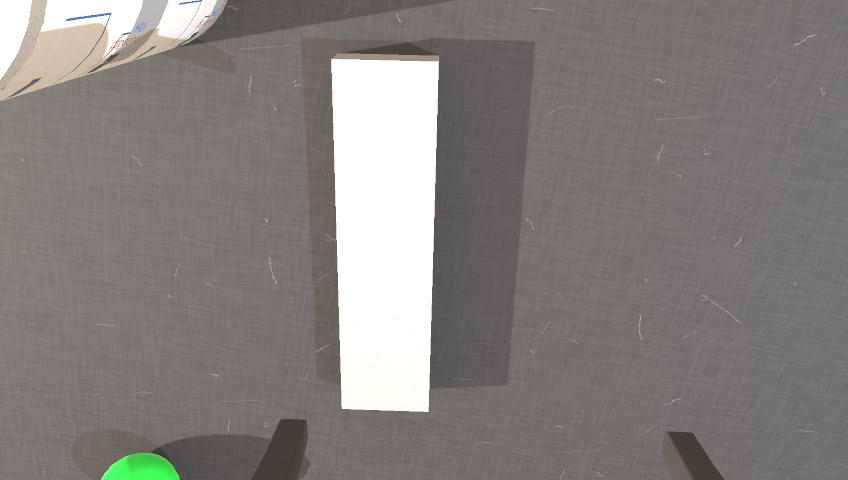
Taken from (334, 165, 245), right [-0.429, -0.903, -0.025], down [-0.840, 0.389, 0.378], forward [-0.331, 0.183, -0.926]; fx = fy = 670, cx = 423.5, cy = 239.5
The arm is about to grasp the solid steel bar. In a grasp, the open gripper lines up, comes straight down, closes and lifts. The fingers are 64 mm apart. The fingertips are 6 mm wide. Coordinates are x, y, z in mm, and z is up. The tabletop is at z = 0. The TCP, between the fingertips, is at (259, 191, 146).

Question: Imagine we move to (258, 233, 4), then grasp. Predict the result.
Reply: It's held firmly, and lifts cleanly.

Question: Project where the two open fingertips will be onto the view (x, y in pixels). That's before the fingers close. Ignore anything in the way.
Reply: (283, 235) and (447, 239)

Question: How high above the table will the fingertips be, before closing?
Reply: 4 mm
